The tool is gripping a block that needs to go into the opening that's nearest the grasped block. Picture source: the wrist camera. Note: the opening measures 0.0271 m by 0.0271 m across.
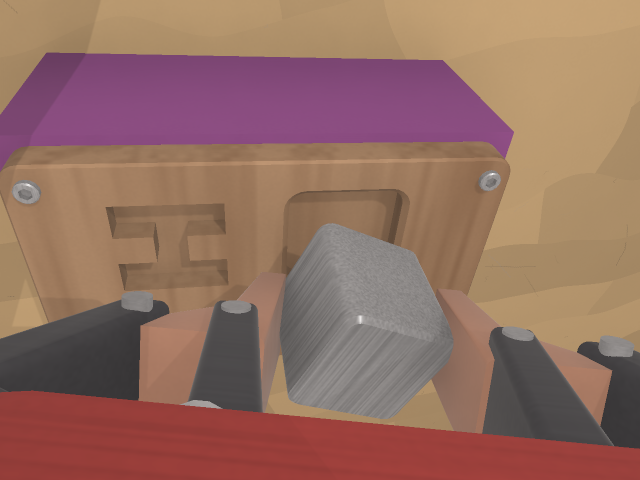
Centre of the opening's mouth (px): (343, 241)
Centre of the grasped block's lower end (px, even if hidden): (344, 275)
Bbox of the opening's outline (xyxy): [286, 193, 406, 285]
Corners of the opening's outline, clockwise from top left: (290, 196), (406, 193), (388, 279), (286, 285)
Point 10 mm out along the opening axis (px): (352, 269)
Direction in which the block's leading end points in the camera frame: [-0.17, -0.62, 0.77]
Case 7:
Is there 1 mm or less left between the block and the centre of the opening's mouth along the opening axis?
No
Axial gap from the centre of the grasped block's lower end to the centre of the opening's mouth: 10.9 mm
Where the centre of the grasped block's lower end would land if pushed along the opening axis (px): (335, 245)
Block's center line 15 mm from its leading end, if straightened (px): (358, 325)
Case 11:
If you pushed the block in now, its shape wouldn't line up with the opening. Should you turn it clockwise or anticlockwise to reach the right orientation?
Turn it anticlockwise.
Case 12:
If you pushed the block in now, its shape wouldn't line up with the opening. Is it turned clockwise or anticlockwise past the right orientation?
It's turned clockwise past it.
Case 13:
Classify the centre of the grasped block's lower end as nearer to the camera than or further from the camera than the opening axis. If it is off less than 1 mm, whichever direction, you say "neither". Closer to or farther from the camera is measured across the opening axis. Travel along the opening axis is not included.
neither
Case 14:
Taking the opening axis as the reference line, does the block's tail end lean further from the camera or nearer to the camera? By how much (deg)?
Further, 0.1°
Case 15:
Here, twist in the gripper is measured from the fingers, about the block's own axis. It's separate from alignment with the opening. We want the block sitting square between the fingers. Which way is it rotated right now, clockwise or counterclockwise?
Right now it's rotated clockwise, by 25.3°.
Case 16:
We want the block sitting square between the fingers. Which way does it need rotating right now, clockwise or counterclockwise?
It needs rotating counterclockwise, by 25.3°.
